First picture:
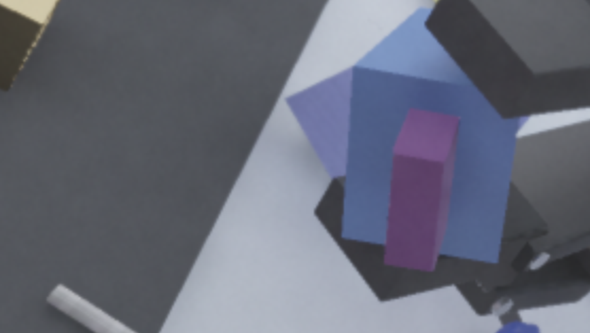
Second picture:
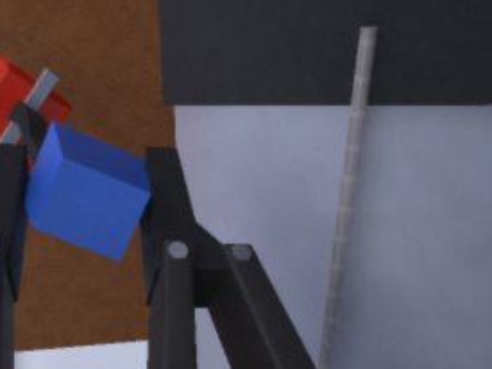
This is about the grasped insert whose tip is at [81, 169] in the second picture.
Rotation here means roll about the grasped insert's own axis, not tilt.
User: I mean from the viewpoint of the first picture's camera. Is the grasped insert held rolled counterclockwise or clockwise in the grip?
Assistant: Counterclockwise
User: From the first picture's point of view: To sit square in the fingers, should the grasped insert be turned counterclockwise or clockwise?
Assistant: Clockwise
